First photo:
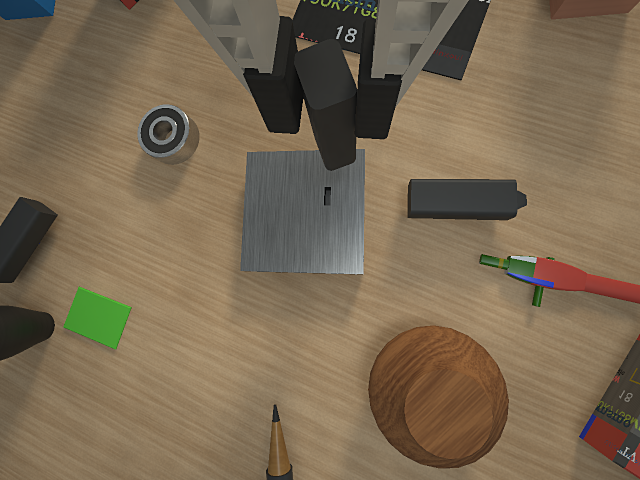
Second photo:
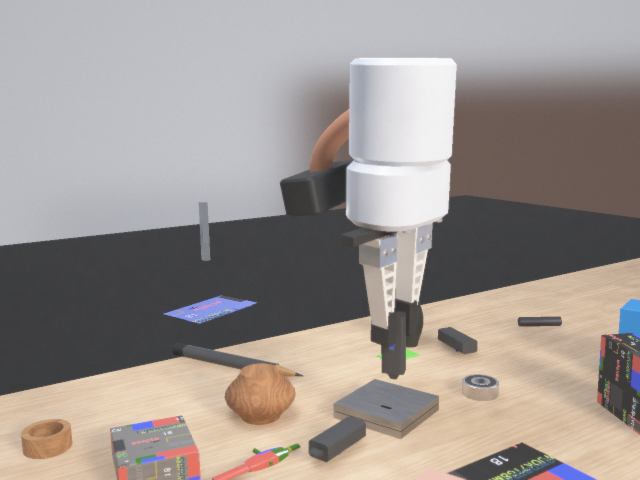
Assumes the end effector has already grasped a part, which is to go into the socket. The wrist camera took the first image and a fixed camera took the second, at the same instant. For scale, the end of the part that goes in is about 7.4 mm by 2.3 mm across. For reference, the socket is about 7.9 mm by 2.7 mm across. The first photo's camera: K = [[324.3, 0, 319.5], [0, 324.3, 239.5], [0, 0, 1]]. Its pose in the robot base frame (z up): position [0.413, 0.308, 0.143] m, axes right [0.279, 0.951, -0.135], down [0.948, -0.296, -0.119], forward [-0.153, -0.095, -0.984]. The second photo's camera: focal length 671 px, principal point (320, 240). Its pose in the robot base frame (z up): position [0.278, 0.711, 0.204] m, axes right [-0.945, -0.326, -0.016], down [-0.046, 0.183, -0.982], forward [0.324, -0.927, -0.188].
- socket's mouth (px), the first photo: (327, 196)
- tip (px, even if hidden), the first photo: (336, 153)
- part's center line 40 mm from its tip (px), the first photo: (326, 85)
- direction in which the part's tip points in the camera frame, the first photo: [0.10, 0.13, 0.99]
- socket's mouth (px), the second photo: (386, 407)
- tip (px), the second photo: (393, 378)
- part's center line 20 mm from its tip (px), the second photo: (393, 349)
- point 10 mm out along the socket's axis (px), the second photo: (386, 393)
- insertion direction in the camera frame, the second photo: [0.02, 0.98, 0.19]
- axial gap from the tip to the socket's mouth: 23.9 mm
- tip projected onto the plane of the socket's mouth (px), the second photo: (393, 413)
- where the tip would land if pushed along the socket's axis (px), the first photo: (340, 175)
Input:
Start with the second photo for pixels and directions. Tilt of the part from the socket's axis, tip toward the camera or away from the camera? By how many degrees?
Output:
away, 1.7°
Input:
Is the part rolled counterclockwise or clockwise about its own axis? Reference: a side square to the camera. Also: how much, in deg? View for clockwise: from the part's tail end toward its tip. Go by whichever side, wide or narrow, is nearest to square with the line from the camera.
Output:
Hard to tell from this view: probably between 36.0° clockwise and 5.0° counterclockwise. A closer look or another angle would help.
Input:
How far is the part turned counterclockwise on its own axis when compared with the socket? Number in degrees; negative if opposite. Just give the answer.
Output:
20.8
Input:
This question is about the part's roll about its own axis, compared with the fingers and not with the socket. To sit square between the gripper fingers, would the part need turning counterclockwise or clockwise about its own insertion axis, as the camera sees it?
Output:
Clockwise
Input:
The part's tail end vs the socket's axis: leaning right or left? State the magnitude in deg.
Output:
left, 0.6°
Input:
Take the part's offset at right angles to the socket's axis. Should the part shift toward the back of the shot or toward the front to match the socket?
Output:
Toward the back
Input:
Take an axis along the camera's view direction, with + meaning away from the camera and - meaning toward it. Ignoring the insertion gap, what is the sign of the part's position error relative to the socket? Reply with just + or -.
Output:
-
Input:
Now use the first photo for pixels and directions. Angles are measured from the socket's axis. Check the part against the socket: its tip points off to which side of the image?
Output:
Left
